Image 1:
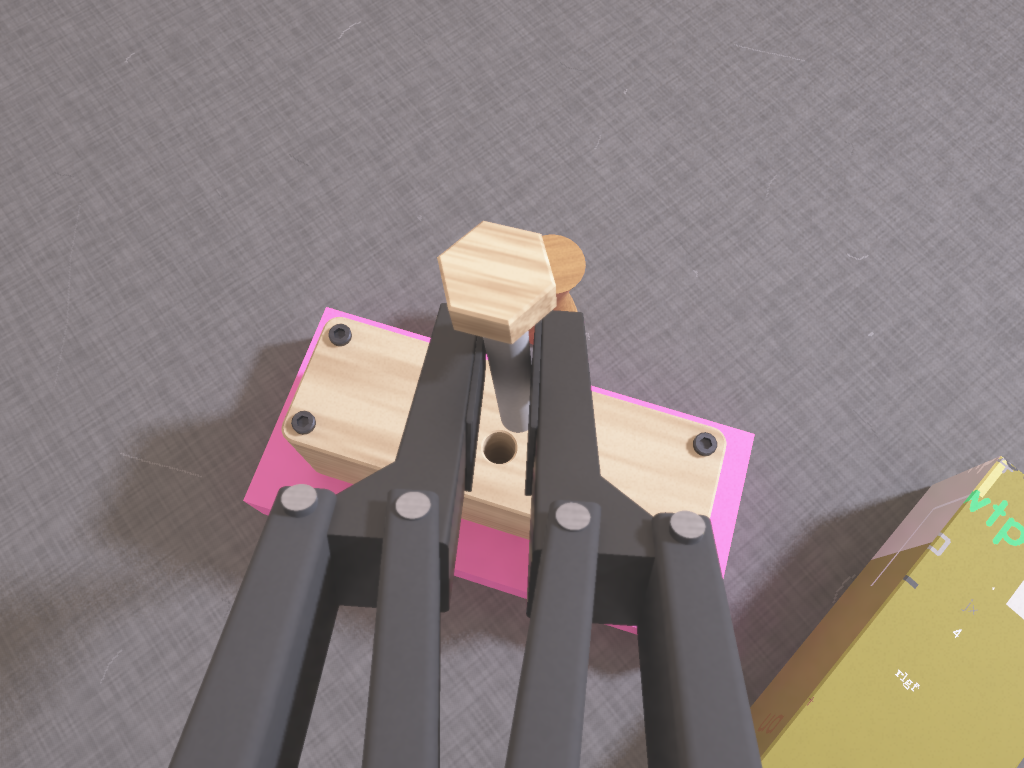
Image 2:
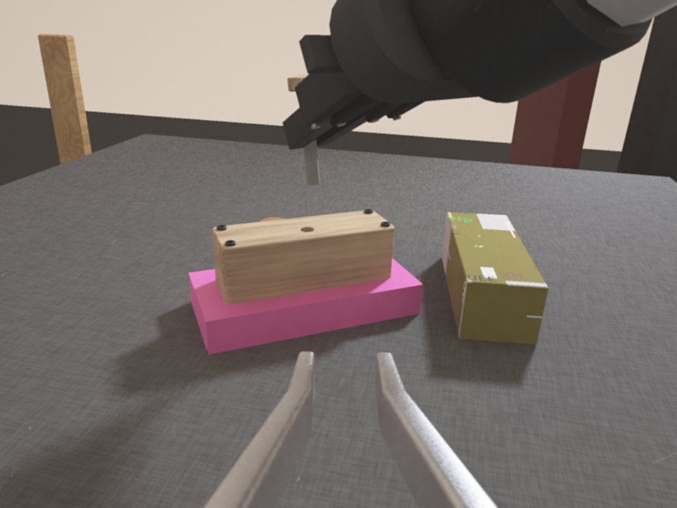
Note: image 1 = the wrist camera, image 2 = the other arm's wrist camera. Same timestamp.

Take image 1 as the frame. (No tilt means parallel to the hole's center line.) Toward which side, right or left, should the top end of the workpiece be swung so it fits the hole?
right
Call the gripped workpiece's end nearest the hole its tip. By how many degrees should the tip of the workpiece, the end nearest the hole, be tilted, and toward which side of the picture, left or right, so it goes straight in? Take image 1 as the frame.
4.4° to the left
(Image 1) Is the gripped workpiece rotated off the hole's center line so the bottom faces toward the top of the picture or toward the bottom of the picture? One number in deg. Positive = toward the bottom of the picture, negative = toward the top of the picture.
+4.1
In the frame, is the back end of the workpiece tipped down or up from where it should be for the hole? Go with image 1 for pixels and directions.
up
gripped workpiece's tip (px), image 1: (518,415)
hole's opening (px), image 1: (499,447)
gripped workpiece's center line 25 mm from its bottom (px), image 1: (511,368)
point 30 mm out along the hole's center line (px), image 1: (498,412)
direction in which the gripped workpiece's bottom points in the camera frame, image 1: [0.06, 0.41, 0.91]
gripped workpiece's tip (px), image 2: (313,183)
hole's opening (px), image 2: (307,229)
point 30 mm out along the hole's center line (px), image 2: (307,181)
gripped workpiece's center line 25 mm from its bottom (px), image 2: (309,141)
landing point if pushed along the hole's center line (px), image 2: (312,228)
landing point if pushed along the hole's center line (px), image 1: (516,448)
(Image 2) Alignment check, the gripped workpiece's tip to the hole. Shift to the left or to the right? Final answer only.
left
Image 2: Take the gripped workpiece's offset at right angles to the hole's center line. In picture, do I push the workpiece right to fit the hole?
No
